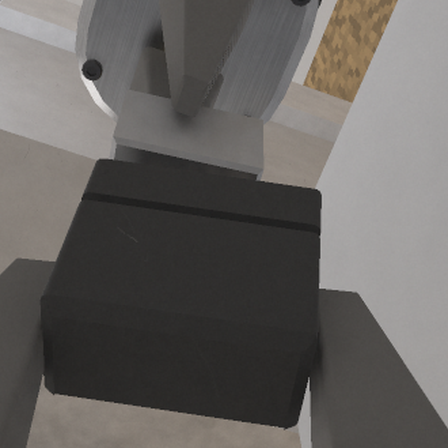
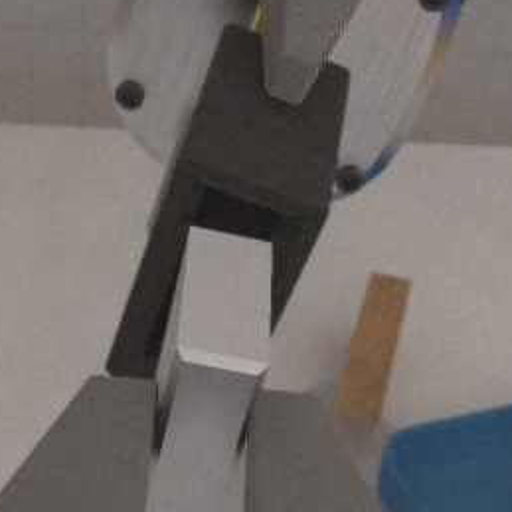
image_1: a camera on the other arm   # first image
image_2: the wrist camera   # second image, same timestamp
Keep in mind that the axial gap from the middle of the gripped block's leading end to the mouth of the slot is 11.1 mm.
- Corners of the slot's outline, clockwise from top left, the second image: (204, 194), (285, 224), (212, 388), (140, 363)

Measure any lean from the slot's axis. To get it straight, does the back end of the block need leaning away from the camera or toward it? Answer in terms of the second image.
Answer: Away from the camera

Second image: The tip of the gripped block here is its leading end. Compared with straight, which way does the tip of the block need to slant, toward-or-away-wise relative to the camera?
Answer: Toward the camera
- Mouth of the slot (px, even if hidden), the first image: (204, 219)
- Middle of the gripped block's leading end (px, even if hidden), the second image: (206, 327)
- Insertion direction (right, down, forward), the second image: [0.14, -0.68, 0.72]

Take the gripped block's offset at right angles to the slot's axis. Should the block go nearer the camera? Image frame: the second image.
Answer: No
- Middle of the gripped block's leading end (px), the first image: (183, 177)

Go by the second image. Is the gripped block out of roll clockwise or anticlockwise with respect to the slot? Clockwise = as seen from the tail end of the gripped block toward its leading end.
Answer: Anticlockwise

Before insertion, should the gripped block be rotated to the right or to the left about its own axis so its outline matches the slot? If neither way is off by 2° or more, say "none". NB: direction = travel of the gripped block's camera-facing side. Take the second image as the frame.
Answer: Right

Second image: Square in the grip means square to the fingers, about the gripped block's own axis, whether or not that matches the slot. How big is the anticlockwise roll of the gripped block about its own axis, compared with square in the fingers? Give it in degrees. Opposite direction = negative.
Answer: -8
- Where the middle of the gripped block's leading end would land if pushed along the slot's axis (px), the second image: (222, 267)

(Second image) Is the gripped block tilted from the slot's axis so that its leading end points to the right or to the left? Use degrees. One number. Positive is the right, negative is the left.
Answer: -6
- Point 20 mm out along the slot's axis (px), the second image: (178, 411)
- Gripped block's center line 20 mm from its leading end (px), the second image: (195, 451)
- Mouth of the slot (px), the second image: (208, 297)
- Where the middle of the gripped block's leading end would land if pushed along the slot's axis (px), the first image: (174, 215)

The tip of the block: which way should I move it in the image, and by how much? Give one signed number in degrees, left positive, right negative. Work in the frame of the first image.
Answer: 3°

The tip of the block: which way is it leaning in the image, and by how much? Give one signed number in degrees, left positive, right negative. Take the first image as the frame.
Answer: -3°
